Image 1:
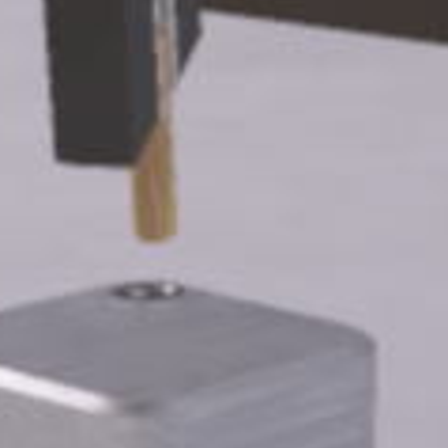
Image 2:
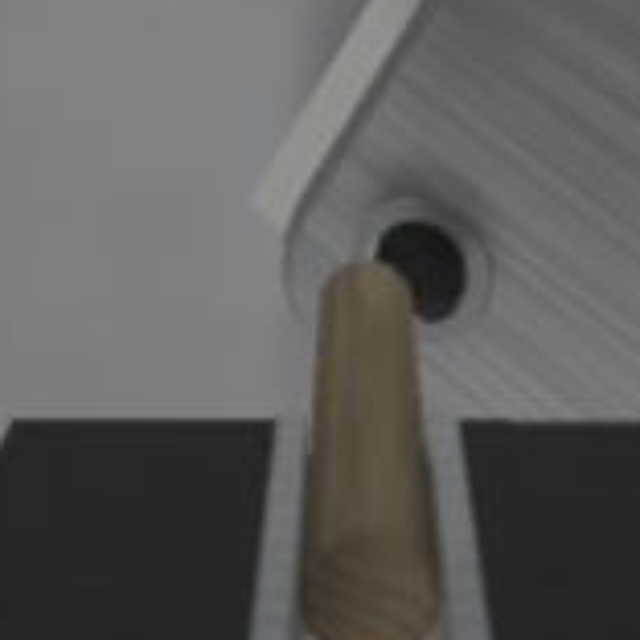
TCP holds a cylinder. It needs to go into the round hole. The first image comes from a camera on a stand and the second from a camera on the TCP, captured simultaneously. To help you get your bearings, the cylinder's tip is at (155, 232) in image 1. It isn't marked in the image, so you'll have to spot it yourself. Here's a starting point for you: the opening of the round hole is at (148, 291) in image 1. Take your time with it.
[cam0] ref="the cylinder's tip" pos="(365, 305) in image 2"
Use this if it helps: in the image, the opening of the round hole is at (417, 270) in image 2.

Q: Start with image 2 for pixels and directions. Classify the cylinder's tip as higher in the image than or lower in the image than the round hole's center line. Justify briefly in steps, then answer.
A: Leading end at (365, 305), round hole at (417, 270)
Gap along the axis ≈ 8.8 mm
Pushed straight in, it lands at (406, 259)
Its miss has a component of 9.1 px up in the image
Scale that way ≈ 13.64 px/mm
Offset = 9.1 / 13.64 = 0.7 mm
Answer: higher

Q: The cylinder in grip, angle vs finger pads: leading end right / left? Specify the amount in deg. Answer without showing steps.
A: 0°

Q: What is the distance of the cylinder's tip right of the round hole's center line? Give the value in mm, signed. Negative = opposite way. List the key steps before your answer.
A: Leading end at (365, 305), round hole at (417, 270)
Gap along the axis ≈ 8.8 mm
Pushed straight in, it lands at (406, 259)
Its miss has a component of 11.7 px left
Scale that way ≈ 13.14 px/mm
Offset = 11.7 / 13.14 = 0.9 mm
Answer: -0.9
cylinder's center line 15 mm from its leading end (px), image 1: (150, 146)
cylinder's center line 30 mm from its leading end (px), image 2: (369, 552)
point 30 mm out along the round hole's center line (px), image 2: (248, 470)
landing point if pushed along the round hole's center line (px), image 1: (154, 290)
